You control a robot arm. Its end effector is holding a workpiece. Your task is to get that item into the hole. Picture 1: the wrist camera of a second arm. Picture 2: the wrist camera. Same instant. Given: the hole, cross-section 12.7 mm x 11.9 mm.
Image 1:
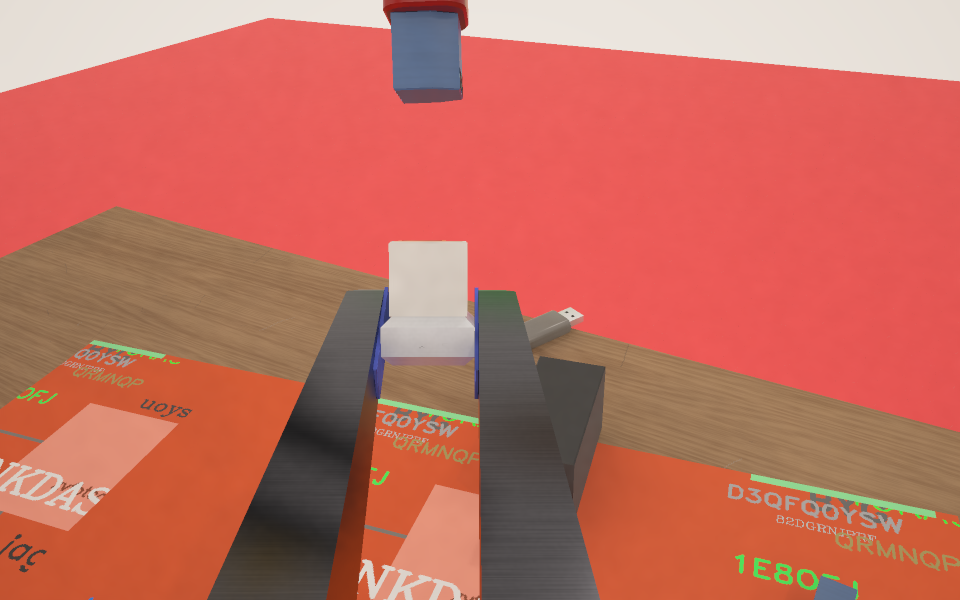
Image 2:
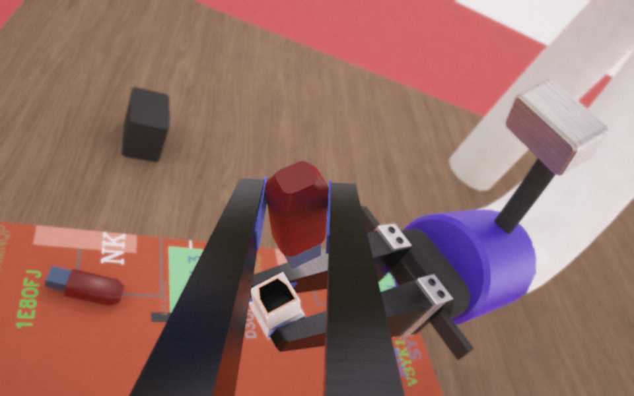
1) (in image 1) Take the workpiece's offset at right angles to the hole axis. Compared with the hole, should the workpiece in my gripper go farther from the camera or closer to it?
It should go farther from the camera.
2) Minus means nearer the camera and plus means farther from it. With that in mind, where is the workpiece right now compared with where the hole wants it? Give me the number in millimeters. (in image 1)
-12.6 mm
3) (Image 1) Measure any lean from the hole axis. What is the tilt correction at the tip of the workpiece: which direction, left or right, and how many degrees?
Left, 2°
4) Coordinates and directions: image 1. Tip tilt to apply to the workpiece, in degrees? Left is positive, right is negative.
+2°
